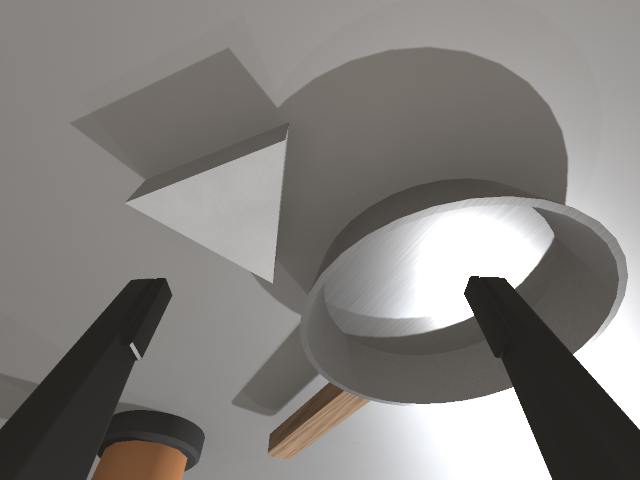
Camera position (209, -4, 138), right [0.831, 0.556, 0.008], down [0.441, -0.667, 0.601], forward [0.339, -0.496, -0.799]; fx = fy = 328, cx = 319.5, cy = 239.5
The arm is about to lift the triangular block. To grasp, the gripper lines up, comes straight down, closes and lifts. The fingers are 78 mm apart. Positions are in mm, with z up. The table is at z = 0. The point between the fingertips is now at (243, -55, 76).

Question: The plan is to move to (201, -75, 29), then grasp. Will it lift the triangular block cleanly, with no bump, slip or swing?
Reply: No
